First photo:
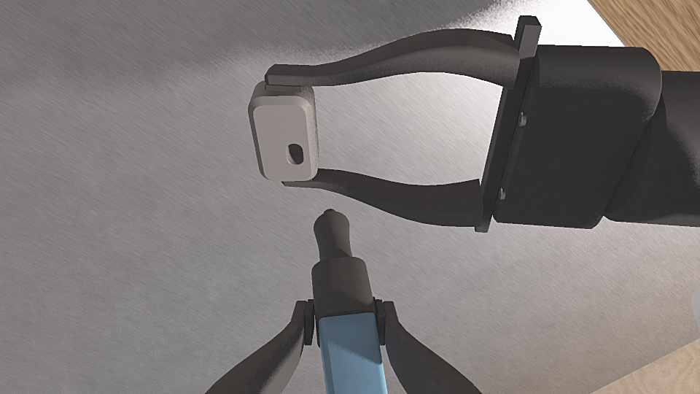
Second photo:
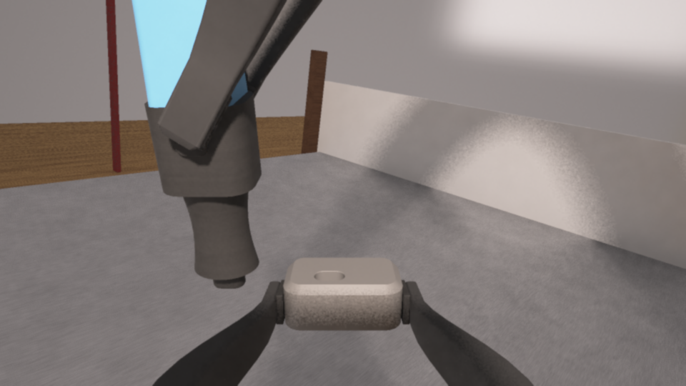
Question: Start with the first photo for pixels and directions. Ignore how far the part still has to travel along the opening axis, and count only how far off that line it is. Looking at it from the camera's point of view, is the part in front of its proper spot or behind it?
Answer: behind
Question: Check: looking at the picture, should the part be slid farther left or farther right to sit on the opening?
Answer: Farther left
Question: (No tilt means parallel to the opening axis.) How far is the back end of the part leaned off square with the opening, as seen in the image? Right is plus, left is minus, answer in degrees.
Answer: 7°
